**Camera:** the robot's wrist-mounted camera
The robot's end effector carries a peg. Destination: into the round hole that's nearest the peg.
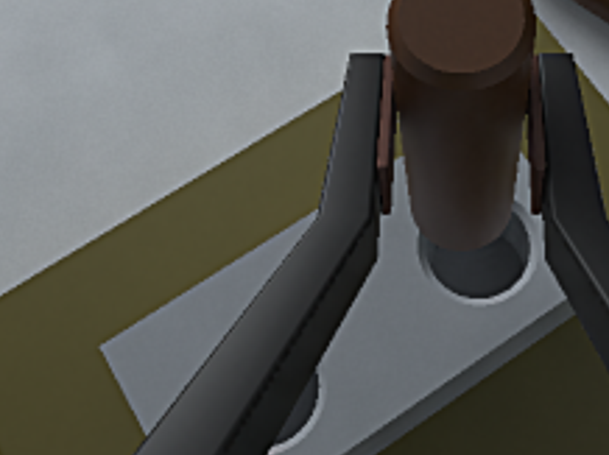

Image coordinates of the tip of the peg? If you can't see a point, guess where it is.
(461, 203)
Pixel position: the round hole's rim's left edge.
(425, 243)
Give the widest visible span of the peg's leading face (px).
85
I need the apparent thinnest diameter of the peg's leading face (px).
80
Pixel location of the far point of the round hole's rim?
(479, 194)
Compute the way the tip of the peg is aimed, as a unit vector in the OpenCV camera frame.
[0.02, 0.44, 0.90]
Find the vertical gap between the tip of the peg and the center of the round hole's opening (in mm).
19.5
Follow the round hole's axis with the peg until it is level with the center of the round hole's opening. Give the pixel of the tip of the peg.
(461, 236)
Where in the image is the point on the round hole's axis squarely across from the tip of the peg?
(479, 212)
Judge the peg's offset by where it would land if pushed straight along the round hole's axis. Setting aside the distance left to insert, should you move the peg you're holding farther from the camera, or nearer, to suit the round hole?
Nearer
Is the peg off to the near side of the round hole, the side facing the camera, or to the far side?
far
